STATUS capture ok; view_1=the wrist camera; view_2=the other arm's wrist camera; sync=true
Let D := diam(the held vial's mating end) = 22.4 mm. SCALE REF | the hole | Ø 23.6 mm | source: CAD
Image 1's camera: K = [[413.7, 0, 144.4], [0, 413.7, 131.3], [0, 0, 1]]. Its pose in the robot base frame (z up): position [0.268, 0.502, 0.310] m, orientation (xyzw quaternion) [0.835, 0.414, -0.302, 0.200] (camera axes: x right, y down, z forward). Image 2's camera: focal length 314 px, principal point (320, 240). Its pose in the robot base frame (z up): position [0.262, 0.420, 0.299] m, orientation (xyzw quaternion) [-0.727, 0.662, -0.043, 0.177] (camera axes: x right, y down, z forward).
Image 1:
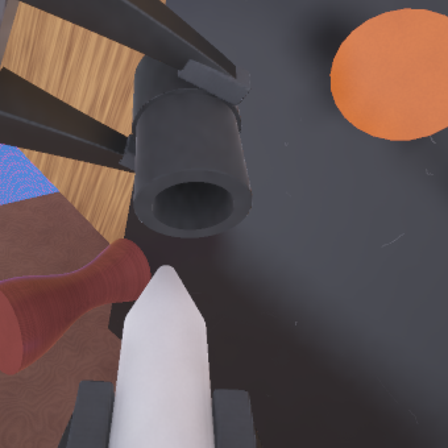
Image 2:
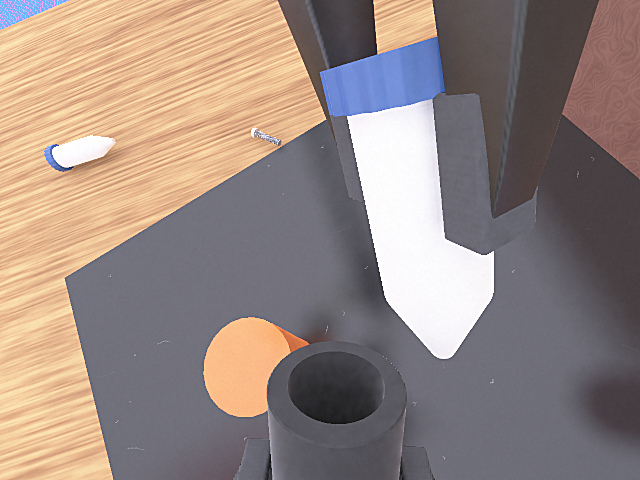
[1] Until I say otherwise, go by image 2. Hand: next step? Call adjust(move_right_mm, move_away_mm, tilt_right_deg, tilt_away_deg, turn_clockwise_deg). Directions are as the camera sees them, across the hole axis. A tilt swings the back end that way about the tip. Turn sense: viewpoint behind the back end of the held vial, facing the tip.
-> adjust(-24.9, -10.6, 12, 13, 0)
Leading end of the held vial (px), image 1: (166, 271)
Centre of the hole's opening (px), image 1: (192, 207)
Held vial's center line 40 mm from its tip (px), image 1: (162, 403)
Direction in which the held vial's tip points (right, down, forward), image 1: [0.07, -0.46, 0.88]
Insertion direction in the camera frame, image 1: [0.01, -0.71, 0.71]
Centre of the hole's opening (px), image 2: (336, 382)
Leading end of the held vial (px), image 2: (442, 349)
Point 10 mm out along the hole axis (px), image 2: (336, 347)
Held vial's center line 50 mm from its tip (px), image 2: (420, 153)
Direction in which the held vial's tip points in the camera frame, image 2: [0.26, 0.85, 0.45]
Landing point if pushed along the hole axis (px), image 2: (439, 370)
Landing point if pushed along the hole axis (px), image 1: (165, 253)
